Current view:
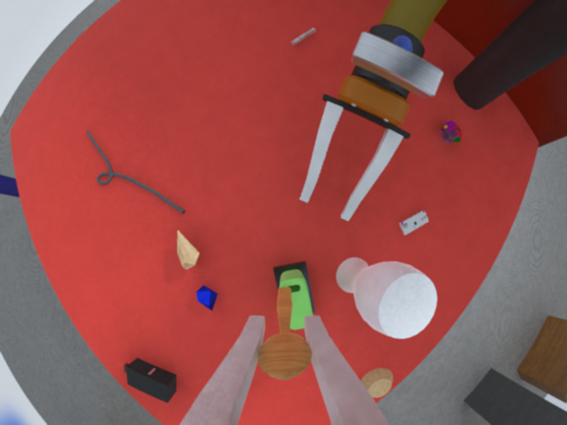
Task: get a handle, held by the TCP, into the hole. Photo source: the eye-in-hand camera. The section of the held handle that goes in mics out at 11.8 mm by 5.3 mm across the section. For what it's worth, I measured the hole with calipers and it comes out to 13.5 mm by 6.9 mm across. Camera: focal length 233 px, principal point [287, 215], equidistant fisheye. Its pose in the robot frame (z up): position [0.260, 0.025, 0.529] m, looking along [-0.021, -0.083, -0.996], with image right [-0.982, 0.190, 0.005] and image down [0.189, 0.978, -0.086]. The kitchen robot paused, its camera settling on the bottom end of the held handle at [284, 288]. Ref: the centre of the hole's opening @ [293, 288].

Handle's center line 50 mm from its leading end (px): [284, 311]
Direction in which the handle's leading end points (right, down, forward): [-0.01, -0.04, 1.00]

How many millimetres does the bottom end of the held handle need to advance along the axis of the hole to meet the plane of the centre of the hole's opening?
Can't tell exactly when looking along the axis: about 0 to 7 mm. A side view would settle it.
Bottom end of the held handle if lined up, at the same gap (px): [293, 289]
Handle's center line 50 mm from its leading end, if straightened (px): [284, 303]

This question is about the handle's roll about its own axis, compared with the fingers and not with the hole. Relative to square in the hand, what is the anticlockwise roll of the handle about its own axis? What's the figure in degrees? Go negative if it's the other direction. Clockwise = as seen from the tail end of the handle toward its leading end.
5

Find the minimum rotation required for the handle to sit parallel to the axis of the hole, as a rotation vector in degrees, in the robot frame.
[7, -1, 0]

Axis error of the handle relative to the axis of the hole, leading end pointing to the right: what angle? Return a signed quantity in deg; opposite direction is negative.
0

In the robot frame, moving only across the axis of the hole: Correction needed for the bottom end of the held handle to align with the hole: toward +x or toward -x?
-x

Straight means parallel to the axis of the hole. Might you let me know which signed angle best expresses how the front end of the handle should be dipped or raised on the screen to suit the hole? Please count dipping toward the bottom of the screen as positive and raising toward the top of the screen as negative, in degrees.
+7°

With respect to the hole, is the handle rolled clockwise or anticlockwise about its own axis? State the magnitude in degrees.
Clockwise, 7 degrees

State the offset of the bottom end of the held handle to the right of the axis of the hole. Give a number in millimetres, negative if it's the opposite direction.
-8.1

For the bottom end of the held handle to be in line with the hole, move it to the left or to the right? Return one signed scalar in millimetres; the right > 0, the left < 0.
8.1

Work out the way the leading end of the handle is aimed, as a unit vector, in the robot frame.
[-0.02, -0.12, -0.99]
